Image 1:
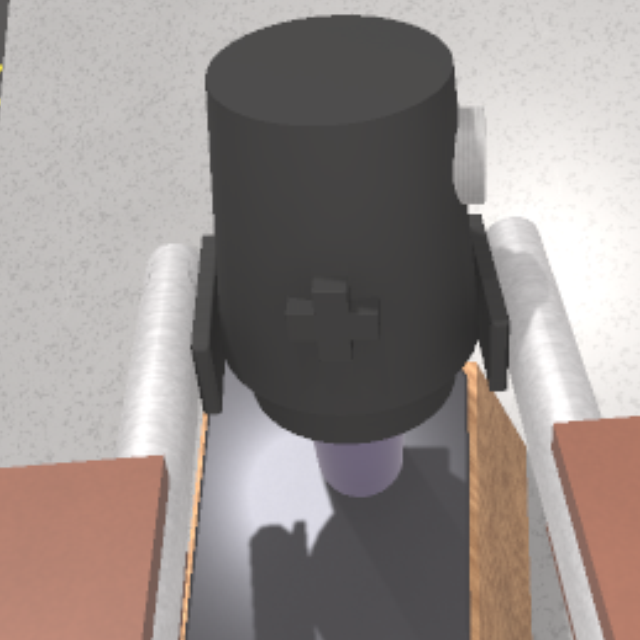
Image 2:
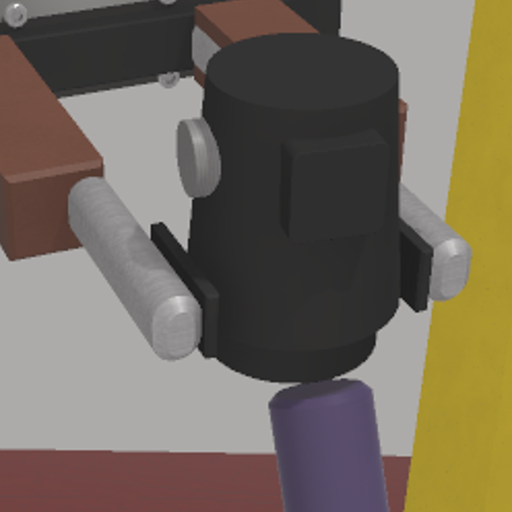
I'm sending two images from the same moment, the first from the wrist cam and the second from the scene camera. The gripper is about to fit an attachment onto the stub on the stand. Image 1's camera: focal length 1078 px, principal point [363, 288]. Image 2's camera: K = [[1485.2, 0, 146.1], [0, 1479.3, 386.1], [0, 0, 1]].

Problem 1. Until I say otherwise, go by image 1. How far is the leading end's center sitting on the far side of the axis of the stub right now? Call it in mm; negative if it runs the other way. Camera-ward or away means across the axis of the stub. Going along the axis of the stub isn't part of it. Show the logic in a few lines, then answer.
Image 1: leading end at [353, 372], stub at [347, 344]
Image 2: leading end at [288, 335], stub at [318, 388]
Let g be the gap along the axis, d the offset away from image 1's camera, and s the offset to the right in image 1
s ≈ 0.4 mm
In image 1 it looks -4.1 mm out along the axis: 0.39 g + 0.92 d = -4.1
In image 2 it looks 9.7 mm out along the axis: 0.98 g - 0.17 d - 0.08 s = 9.7
Solving: g = 8.5 mm, d = -8.1 mm
So: -8.1
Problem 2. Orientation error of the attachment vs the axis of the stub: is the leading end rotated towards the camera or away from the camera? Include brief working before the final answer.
If it were straight, the attachment would be seen about 22° from end-on
It's seen about 48° from end-on
Its back end leans 48 - 22 = 26° away from the camera, so its leading end points towards the camera
So: Towards
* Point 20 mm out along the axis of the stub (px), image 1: [341, 287]
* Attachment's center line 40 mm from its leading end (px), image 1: [333, 124]
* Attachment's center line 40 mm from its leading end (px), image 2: [299, 117]
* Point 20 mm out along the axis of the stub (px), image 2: [301, 269]
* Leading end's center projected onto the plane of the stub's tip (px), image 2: [296, 384]
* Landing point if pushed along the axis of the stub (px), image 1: [355, 392]
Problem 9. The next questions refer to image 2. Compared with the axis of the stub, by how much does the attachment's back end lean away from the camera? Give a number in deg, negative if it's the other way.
-25
